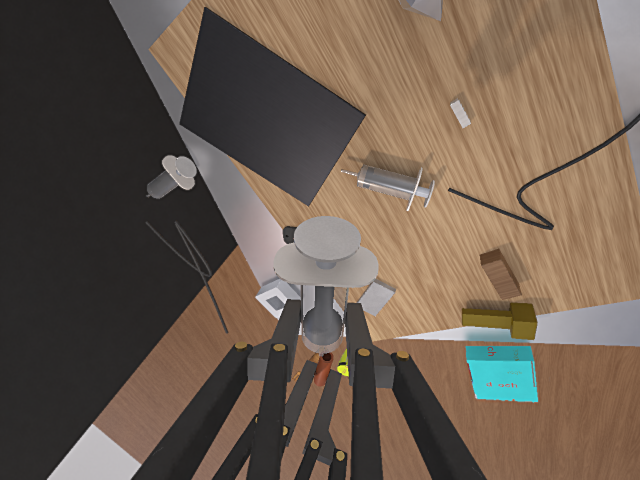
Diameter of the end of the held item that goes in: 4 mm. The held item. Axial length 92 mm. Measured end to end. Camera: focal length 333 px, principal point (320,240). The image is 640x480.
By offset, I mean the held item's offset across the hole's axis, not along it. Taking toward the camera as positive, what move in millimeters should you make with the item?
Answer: -7 mm
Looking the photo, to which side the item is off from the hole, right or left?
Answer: Left
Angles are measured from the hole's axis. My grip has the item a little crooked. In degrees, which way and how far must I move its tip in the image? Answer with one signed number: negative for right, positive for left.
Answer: 6°
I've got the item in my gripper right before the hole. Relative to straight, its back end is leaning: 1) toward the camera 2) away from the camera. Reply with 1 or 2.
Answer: 1
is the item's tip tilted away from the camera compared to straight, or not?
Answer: yes
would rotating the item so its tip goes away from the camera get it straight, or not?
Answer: no
